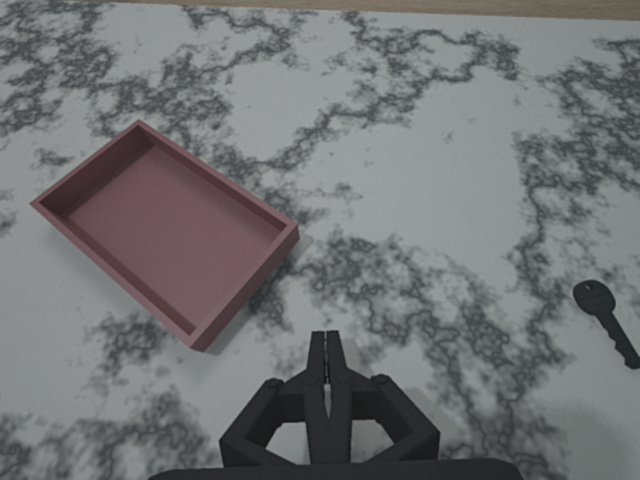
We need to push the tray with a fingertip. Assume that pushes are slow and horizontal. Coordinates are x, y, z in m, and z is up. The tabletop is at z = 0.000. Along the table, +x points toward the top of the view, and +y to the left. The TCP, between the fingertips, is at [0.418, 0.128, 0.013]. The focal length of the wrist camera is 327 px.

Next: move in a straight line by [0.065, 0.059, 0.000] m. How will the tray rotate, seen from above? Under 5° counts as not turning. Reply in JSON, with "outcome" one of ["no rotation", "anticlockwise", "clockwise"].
{"outcome": "anticlockwise"}

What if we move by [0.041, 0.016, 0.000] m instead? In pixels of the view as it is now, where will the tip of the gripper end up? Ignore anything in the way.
[297, 267]
